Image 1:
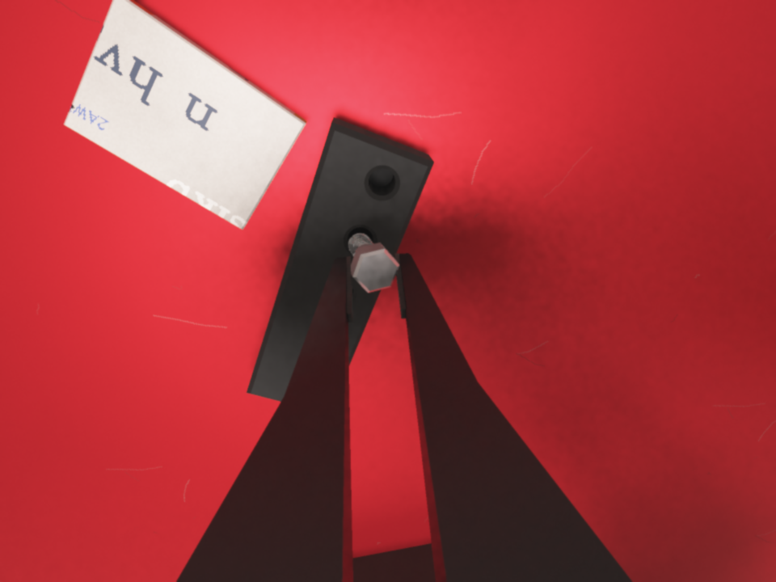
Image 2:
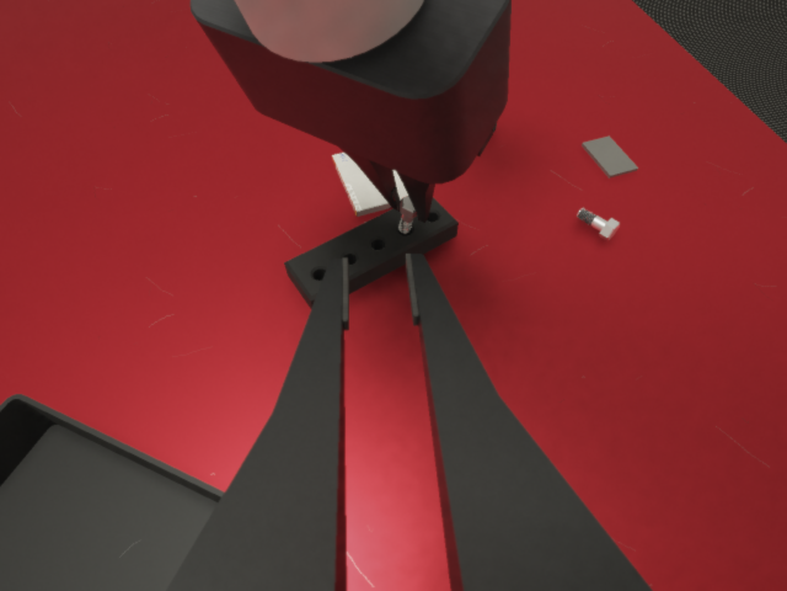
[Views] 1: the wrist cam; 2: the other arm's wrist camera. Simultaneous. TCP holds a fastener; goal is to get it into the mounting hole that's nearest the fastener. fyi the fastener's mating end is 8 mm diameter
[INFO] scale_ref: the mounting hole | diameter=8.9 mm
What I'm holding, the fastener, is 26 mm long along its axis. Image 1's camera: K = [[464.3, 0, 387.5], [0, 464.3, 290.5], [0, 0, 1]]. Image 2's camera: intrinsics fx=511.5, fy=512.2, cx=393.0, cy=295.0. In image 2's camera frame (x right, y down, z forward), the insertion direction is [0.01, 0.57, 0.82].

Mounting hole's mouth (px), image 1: (360, 240)
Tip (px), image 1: (359, 243)
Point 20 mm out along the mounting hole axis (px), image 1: (360, 263)
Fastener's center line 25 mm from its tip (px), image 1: (375, 270)
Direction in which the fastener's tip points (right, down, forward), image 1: [-0.25, -0.40, 0.88]
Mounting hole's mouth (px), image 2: (405, 229)
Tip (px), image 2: (404, 228)
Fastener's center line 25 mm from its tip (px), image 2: (411, 203)
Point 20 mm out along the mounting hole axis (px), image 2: (405, 207)
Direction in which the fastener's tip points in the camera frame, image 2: [-0.17, 0.49, 0.86]
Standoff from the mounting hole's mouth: 0.9 mm
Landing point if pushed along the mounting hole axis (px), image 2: (404, 229)
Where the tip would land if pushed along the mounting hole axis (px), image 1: (359, 243)
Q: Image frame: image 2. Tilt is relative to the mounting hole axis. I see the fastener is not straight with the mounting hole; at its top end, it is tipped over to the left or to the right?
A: It is tipped to the right.
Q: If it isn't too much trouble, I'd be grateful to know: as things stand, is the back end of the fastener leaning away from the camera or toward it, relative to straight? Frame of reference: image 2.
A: Toward
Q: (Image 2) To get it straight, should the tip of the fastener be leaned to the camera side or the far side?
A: Lean it 5° to the camera side.
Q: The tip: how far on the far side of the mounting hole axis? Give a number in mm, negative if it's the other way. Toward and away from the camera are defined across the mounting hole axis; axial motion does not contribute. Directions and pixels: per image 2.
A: -0.4
